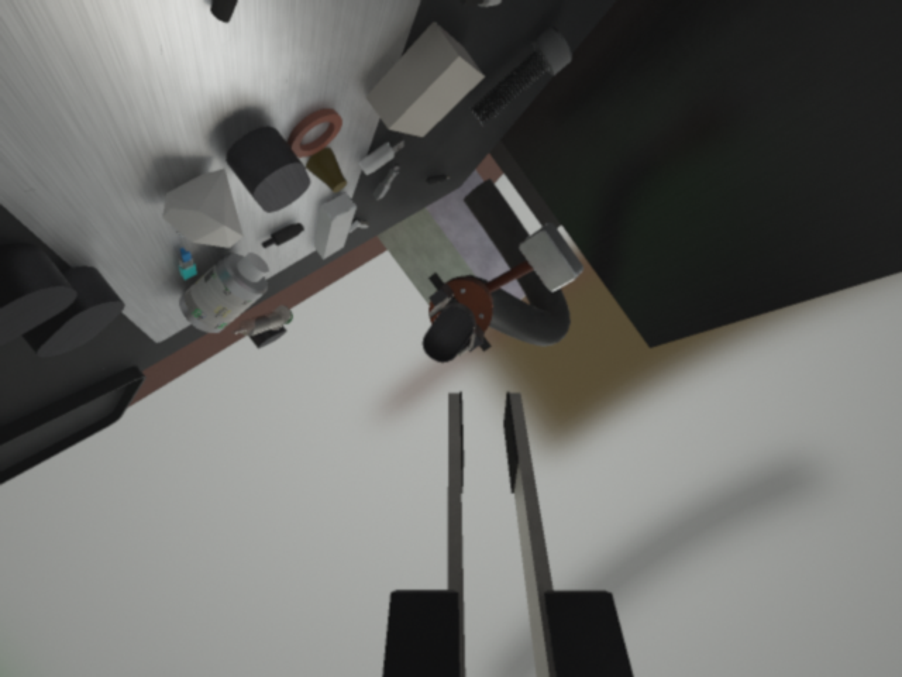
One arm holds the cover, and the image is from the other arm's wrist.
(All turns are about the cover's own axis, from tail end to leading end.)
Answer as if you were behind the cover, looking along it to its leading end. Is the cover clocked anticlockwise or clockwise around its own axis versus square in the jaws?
Clockwise
